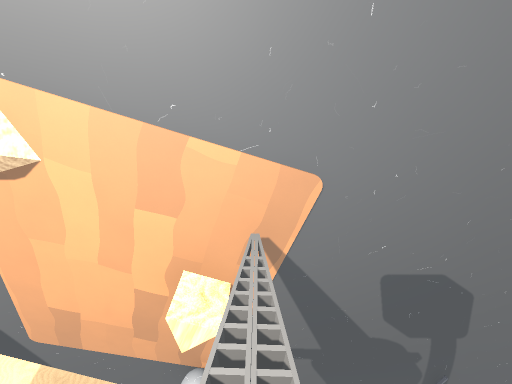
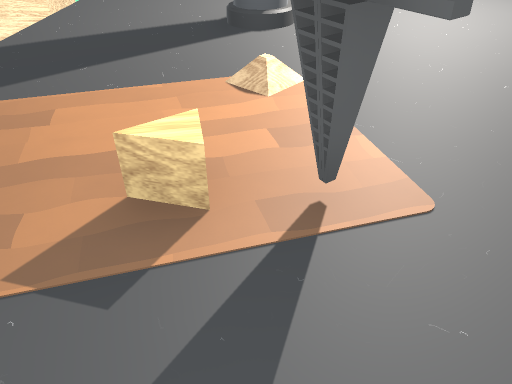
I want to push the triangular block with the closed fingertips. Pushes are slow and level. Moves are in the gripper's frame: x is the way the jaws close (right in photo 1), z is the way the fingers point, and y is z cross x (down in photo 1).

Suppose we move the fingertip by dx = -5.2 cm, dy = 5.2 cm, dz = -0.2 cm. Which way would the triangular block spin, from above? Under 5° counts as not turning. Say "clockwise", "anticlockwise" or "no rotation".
anticlockwise

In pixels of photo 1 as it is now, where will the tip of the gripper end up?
[188, 284]

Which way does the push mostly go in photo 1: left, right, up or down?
left

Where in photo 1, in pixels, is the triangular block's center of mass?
[197, 308]
